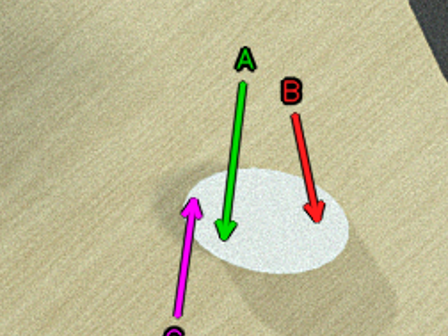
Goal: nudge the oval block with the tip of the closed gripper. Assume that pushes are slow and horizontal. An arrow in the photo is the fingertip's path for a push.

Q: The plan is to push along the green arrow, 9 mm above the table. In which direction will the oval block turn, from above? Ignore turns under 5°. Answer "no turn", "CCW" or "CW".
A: CCW
